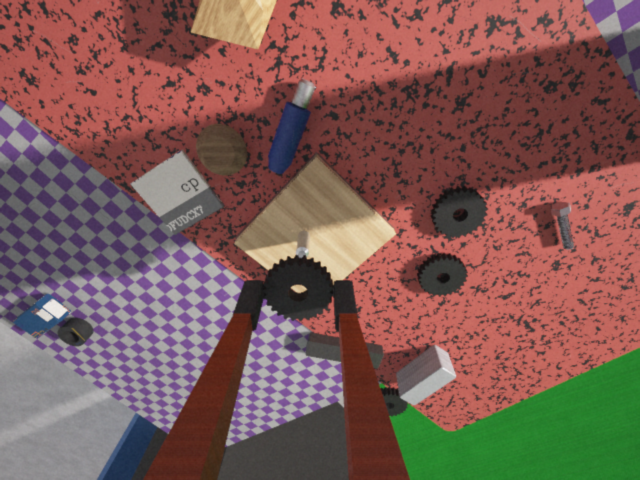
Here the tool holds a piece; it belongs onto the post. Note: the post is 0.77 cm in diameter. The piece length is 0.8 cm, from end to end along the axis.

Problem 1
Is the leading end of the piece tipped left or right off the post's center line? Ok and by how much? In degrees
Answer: 0 deg
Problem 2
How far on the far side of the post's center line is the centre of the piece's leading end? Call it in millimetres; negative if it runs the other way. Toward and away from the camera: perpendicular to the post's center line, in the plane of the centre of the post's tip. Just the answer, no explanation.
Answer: -0.1
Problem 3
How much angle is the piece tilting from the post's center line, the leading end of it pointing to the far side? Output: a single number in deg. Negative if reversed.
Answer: 0
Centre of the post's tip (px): [302, 254]
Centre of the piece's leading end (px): [299, 284]
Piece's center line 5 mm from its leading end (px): [298, 290]
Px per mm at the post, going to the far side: 1.5
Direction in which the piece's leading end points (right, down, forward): [0.00, -0.43, 0.90]
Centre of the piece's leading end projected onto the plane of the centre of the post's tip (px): [302, 254]
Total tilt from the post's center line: 0 deg
